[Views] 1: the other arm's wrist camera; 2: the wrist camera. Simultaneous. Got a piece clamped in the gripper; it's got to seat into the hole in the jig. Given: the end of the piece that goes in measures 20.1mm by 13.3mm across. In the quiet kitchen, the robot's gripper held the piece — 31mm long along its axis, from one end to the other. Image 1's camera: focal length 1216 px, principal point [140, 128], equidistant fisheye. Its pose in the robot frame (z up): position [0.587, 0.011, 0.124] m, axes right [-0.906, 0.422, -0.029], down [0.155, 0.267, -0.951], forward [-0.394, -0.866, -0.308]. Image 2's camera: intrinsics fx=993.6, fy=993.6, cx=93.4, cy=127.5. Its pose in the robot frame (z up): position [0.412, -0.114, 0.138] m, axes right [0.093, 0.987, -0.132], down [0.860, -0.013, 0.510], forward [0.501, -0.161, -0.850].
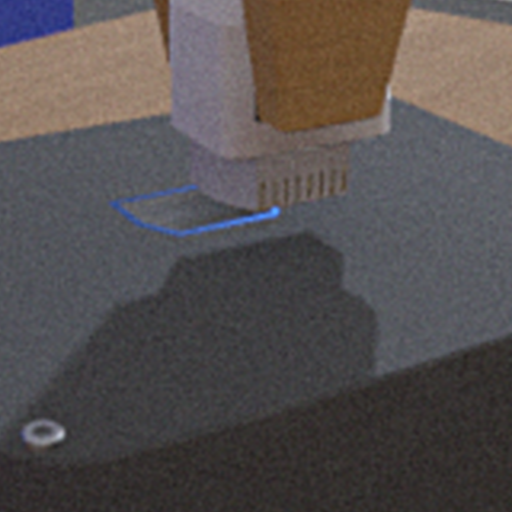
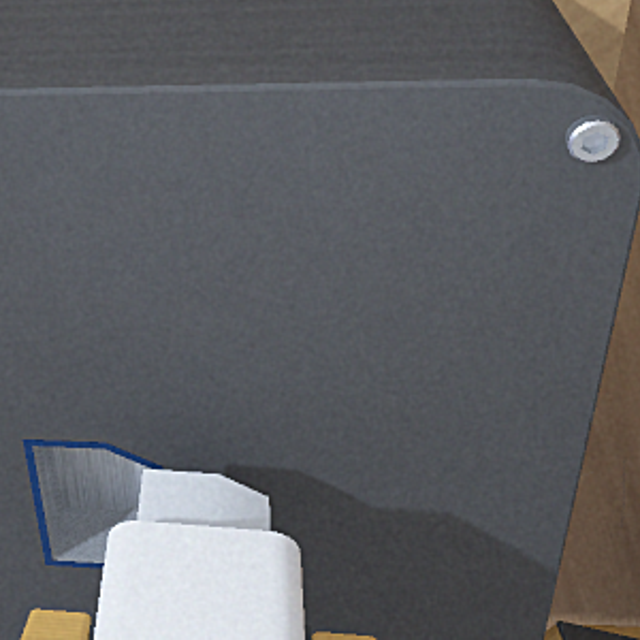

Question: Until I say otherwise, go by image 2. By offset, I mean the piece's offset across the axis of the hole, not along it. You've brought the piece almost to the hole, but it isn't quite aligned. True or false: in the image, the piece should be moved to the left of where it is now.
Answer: True

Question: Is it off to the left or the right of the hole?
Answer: right

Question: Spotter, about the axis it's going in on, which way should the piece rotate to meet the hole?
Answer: Counterclockwise

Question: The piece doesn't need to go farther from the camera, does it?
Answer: Yes, it does.

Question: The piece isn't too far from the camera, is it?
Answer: No, it isn't.

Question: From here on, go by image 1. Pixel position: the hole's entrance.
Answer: [203, 206]

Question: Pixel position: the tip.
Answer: [278, 187]

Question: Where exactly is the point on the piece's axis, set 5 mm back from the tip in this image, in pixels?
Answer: [279, 152]

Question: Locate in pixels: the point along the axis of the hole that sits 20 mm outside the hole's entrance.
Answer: [201, 72]

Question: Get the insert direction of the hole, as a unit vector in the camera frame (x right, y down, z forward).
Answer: [0.03, 0.95, 0.31]

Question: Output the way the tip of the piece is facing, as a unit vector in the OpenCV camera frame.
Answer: [0.03, 0.95, 0.31]

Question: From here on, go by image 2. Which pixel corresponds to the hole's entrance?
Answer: [99, 508]

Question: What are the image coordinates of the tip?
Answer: [205, 533]

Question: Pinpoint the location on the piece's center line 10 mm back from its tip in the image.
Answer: [202, 617]

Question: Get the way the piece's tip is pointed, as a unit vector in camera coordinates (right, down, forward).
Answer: [0.13, -0.51, 0.85]

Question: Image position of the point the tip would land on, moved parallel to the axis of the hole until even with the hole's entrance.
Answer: [207, 486]

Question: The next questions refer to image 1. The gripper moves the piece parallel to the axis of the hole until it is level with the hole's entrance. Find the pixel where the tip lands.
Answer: [278, 230]

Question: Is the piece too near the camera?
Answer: Yes
